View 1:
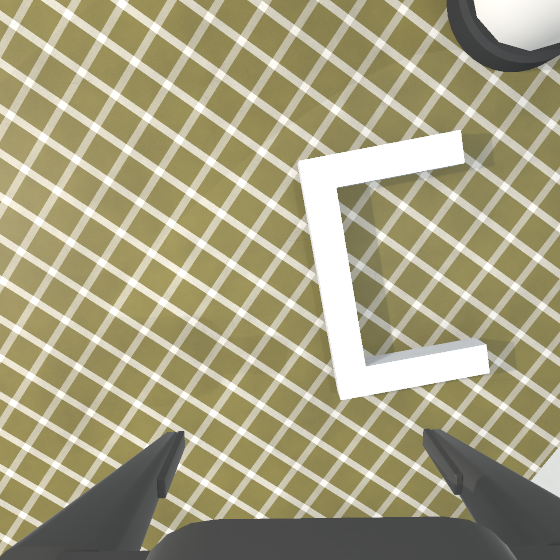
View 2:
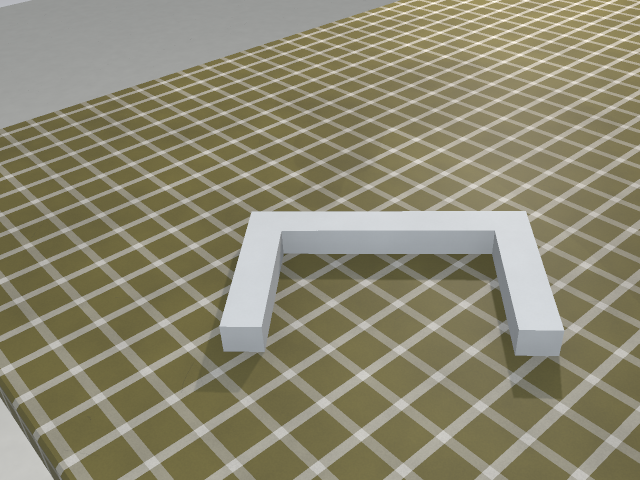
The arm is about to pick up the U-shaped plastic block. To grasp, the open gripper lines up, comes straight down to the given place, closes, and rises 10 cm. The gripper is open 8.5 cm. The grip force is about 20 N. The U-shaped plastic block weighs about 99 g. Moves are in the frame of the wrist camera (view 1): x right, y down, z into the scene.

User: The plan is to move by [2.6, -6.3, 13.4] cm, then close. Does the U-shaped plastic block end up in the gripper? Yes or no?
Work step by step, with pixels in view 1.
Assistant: Open fingertips: [268, 270] and [394, 270]
Their height above the table: 1.0 cm
Way in: clear.
The fingers overlap it by 0.7 cm from their tips.
Width at the pads: 2.1 cm
Once gripped, the pads press on it about 10° from head-on.
Weight: about 99 g
Center of mass: [372, 273], 2.6 cm horizontally from the middle of where it's gripped
The pads can hold that.
Answer: Yes

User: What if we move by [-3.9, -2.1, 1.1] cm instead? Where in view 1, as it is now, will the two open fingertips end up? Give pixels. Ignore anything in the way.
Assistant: [90, 374] and [312, 373]

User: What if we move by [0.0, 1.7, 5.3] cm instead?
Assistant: [209, 432] and [385, 431]

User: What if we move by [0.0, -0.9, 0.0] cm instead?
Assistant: [185, 414] and [422, 412]

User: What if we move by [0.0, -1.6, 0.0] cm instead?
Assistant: [185, 395] and [422, 393]
